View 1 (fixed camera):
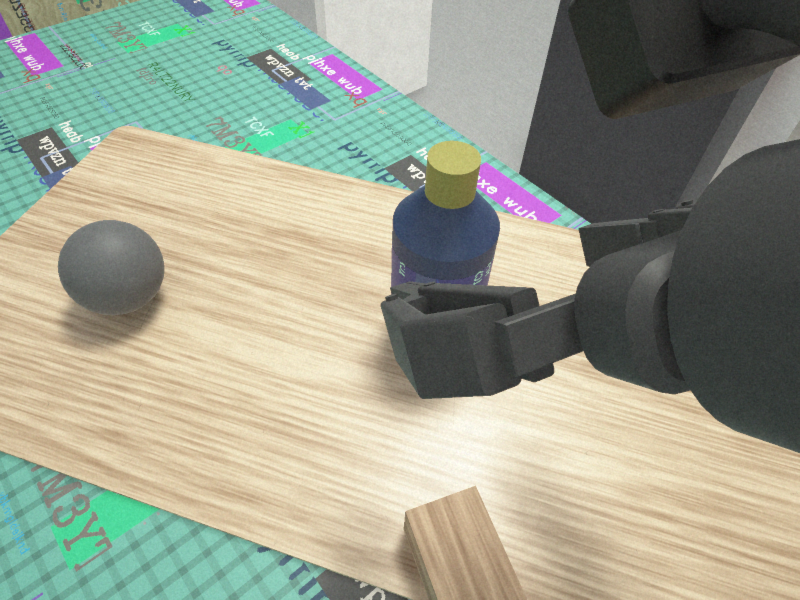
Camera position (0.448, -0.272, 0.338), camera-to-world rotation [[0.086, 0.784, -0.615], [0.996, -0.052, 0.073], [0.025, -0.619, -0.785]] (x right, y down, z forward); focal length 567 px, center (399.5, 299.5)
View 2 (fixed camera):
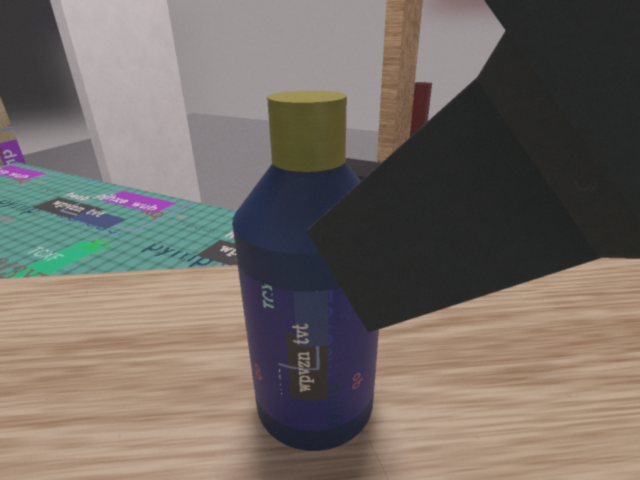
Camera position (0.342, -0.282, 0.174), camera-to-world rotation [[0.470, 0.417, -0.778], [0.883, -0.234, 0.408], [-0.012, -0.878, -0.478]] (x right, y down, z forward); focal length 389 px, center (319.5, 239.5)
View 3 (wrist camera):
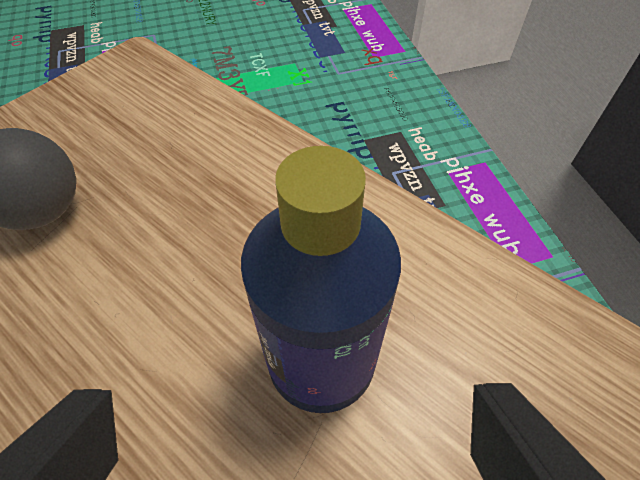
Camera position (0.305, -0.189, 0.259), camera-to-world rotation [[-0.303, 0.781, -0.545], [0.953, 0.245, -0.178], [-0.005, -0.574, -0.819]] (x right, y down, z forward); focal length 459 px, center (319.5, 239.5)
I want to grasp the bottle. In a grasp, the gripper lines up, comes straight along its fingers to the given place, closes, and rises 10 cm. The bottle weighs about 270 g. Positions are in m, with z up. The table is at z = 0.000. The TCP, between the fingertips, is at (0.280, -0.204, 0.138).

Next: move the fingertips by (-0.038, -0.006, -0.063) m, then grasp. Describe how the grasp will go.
It slips out as the fingers close.

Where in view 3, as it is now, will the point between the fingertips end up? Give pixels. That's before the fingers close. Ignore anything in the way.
(318, 362)

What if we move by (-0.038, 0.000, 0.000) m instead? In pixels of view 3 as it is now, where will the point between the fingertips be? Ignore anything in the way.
(337, 293)

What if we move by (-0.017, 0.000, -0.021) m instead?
(315, 384)

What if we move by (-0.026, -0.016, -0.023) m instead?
(276, 345)

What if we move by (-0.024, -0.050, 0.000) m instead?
(163, 290)

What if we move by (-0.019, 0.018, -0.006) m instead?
(379, 379)

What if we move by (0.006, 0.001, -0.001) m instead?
(291, 449)

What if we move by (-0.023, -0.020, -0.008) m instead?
(258, 331)
